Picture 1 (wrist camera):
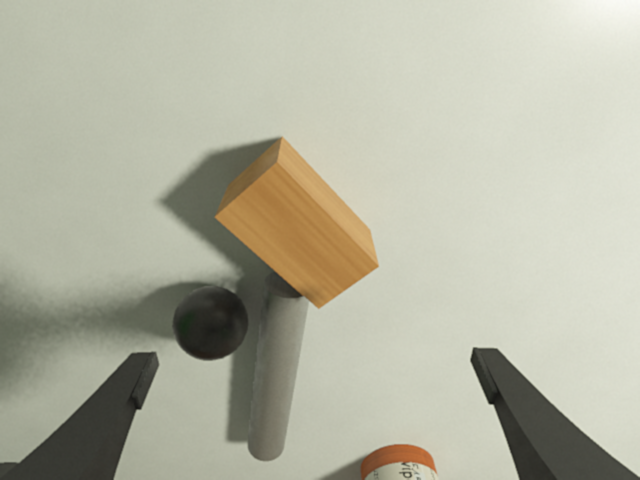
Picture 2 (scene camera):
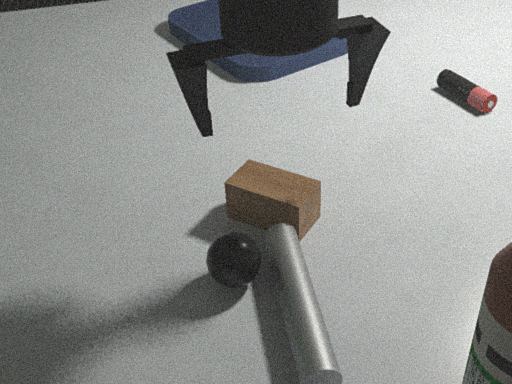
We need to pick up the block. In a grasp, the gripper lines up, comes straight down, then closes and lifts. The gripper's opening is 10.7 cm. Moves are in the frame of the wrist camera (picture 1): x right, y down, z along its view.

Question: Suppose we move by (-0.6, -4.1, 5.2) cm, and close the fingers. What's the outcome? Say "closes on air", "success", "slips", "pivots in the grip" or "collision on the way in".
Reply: success

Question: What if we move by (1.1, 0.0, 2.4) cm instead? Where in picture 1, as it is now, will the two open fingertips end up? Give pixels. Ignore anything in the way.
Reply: (208, 340) and (476, 337)

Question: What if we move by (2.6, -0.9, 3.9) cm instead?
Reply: (252, 312) and (499, 309)
